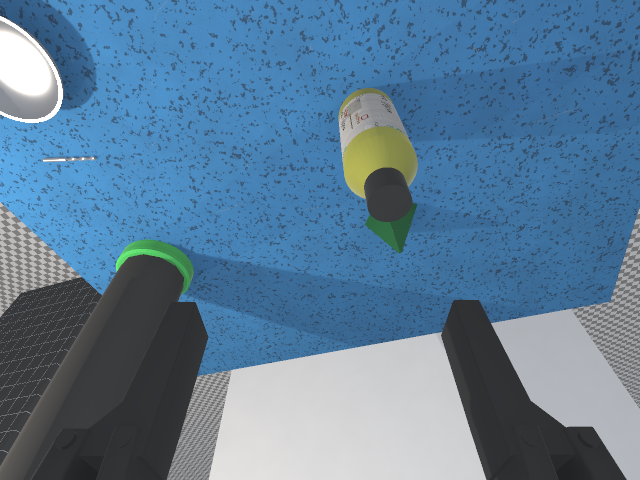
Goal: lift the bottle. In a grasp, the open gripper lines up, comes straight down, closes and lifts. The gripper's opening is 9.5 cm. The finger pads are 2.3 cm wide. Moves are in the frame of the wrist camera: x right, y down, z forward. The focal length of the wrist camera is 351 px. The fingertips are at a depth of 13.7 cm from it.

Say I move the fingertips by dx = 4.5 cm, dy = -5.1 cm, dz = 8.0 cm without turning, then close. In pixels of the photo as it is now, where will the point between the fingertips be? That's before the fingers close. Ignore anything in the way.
[395, 207]

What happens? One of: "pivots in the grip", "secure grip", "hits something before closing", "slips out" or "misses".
misses

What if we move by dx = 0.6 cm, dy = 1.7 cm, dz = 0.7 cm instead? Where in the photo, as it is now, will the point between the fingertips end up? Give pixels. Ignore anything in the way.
[339, 358]

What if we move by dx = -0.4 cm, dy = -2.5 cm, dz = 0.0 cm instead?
[314, 256]

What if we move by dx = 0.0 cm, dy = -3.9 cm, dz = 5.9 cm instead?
[322, 226]
